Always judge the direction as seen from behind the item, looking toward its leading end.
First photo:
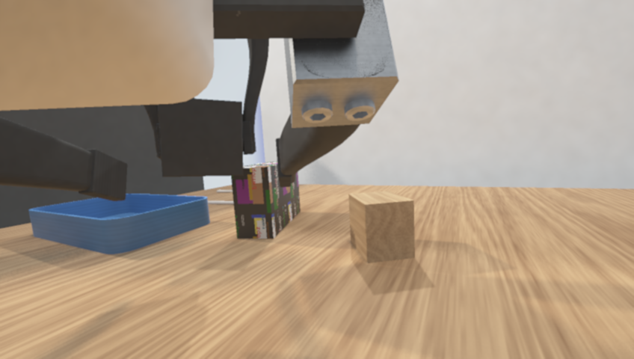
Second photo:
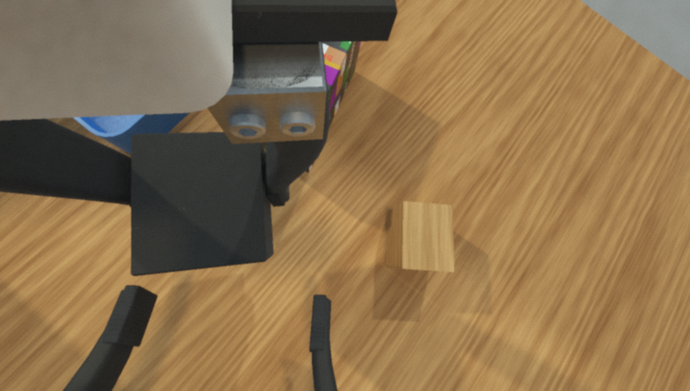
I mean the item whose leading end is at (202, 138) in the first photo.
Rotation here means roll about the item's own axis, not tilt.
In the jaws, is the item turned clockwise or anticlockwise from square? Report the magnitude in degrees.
Anticlockwise, 4 degrees

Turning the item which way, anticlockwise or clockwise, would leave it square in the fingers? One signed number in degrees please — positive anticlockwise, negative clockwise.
-4
